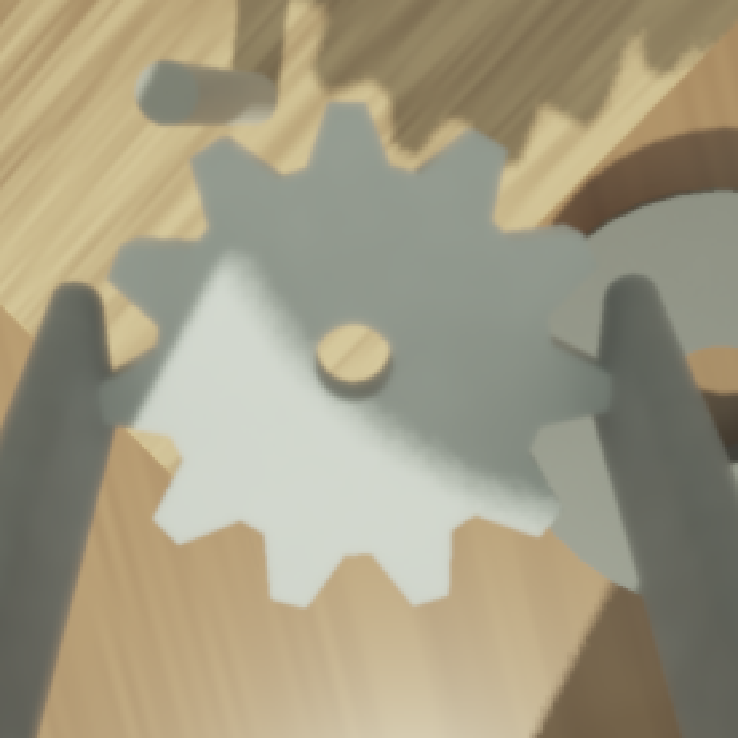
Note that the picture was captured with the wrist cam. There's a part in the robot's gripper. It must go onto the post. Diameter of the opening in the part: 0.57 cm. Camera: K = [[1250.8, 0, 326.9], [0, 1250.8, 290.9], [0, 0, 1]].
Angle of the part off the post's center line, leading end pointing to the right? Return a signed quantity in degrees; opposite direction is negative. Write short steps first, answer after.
Leading end at (353, 345)
10 mm back along its center line: (353, 370)
If it were straight, that would be at (329, 370)
The difference has a component of 23.5 px to the right
At about 13.92 px/mm, that's 23.5 / 13.92 = 1.7 mm
Its back end leans asin(1.7 / 10) = 10° that way, so its leading end points to the left
Answer: -10
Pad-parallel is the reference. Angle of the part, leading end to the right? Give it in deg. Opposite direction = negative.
0
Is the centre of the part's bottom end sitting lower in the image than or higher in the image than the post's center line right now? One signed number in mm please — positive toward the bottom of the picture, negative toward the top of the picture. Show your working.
Leading end at (353, 345), post at (166, 93)
Gap along the axis ≈ 5.0 mm
Pushed straight on, it lands at (363, 334)
Its miss has a component of 238.4 px toward the bottom of the picture
Scale that way ≈ 12.09 px/mm
Offset = 238.4 / 12.09 = 19.7 mm
Answer: 19.7
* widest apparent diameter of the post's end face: 66 px
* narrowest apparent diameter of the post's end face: 62 px
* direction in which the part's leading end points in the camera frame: [0.02, -0.13, 0.99]
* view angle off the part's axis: 10 degrees
